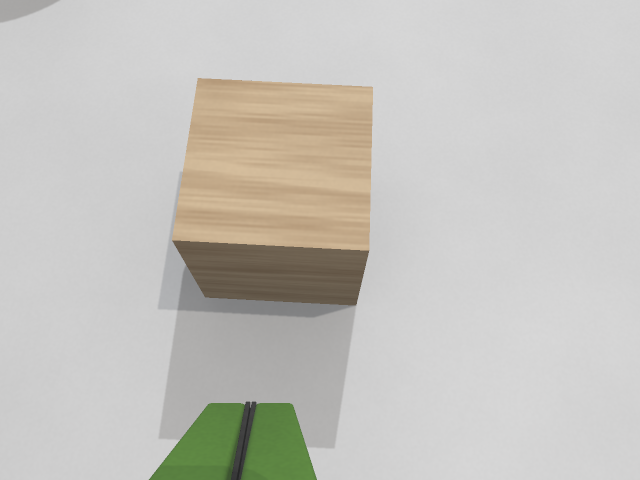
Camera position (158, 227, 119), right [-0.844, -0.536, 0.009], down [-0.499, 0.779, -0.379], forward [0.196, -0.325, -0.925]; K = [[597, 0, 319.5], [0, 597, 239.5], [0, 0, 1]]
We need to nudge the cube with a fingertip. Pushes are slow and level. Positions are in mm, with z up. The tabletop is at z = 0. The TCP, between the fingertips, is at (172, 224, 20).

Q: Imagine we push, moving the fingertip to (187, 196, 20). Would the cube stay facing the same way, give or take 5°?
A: Yes.
